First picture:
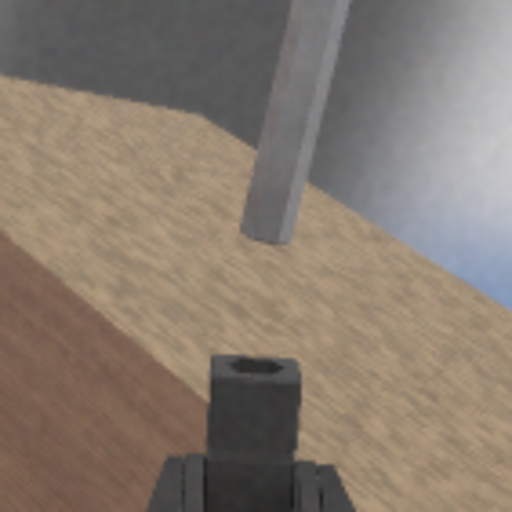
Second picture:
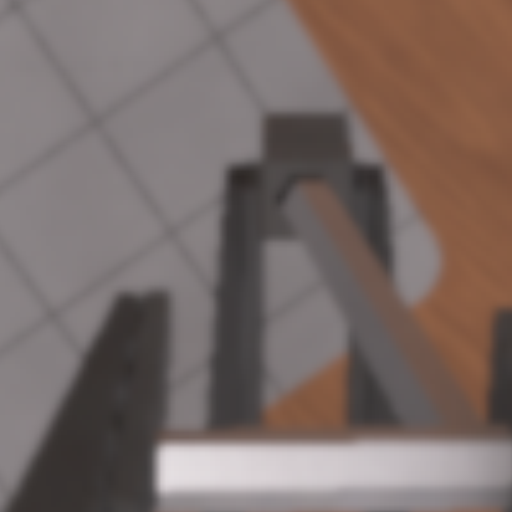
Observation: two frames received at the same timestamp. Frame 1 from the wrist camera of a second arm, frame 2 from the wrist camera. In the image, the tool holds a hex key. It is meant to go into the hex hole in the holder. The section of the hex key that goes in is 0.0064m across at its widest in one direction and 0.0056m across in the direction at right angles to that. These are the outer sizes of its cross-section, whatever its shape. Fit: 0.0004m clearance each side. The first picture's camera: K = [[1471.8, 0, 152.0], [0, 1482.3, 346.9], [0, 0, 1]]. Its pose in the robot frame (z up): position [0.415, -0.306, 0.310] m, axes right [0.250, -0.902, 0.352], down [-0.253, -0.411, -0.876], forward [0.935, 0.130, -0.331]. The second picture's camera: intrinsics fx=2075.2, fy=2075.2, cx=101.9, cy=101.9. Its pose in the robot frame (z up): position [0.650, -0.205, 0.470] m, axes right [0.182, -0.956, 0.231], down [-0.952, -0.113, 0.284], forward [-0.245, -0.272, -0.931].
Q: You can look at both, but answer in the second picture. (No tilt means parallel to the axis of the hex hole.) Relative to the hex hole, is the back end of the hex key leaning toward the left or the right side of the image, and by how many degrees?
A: Toward the right side, 10 degrees

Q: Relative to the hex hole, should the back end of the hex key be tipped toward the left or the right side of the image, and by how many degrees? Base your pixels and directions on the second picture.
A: Toward the left side, 10 degrees

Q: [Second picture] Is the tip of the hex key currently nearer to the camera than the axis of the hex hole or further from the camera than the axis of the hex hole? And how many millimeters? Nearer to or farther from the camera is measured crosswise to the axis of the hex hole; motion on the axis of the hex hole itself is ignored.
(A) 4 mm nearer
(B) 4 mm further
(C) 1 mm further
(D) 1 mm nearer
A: A

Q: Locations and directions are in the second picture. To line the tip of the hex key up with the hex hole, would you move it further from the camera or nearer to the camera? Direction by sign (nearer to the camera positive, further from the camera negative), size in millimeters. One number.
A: -4
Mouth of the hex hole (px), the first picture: [255, 366]
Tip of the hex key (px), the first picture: [264, 239]
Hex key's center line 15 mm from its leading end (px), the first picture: [293, 116]
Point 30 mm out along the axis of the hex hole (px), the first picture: [271, 115]
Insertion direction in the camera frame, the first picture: [-0.04, 0.96, 0.27]
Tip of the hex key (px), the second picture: [309, 205]
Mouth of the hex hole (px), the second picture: [306, 200]
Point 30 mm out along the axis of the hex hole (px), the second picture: [308, 281]
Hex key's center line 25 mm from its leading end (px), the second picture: [354, 279]
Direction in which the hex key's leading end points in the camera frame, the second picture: [-0.08, -0.24, 0.97]
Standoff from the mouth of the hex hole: 15 mm
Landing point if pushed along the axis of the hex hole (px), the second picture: [308, 169]
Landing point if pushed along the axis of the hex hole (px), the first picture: [256, 358]

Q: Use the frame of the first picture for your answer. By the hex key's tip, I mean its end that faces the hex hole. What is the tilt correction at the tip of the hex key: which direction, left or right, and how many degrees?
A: Right, 10°
